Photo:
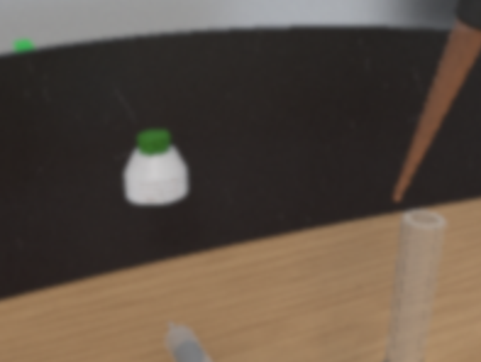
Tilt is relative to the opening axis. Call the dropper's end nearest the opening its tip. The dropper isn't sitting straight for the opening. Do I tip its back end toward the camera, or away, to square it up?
Away
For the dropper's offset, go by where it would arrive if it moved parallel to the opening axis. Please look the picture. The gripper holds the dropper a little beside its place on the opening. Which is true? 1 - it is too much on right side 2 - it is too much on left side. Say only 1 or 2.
2
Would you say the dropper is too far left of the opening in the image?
Yes
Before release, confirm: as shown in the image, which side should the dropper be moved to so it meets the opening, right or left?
Right
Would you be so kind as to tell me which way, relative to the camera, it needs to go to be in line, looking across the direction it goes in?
Away from the camera
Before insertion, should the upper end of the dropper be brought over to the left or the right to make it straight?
left
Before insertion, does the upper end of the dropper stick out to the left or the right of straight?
right
